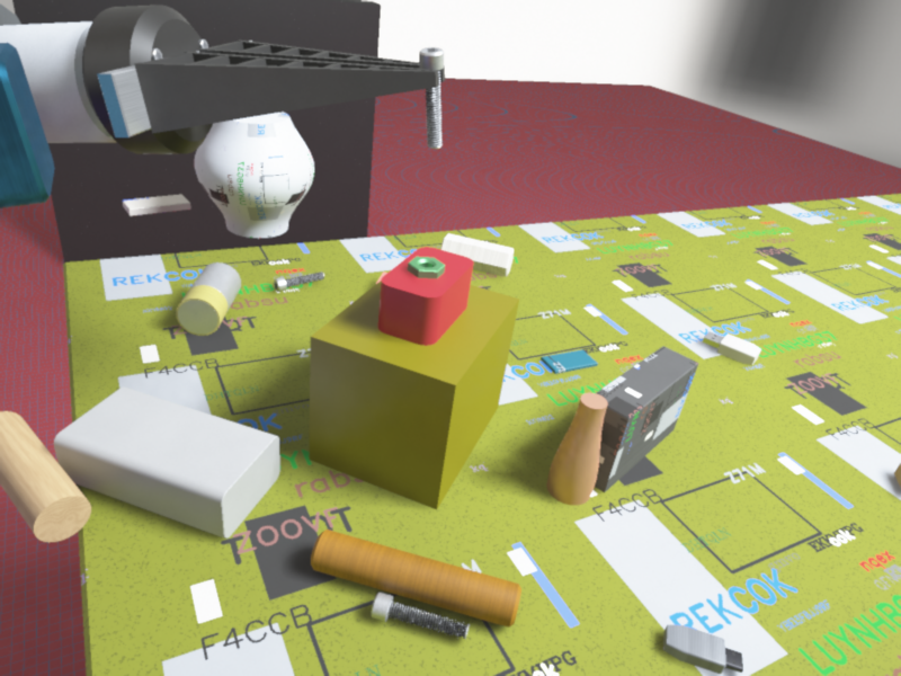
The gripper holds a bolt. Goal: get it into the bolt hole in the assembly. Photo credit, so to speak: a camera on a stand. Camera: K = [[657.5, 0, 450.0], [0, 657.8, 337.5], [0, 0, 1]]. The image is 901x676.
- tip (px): (434, 145)
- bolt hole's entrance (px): (426, 263)
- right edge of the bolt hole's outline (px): (434, 264)
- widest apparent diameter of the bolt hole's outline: 15 px
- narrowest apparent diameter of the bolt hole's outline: 6 px
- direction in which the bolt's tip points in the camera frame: [0.02, 0.76, 0.65]
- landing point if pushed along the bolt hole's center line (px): (421, 268)
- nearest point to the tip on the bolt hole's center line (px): (440, 142)
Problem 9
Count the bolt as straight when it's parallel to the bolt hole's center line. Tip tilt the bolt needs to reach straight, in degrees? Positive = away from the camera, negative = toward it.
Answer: -9°
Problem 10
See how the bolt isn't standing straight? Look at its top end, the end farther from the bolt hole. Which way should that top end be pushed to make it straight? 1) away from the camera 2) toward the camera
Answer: 1
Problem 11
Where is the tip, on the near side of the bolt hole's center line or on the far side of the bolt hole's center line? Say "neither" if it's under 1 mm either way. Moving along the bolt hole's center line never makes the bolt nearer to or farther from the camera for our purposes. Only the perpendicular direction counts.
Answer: near side
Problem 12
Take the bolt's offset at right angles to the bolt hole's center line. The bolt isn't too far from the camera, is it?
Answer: No, it isn't.
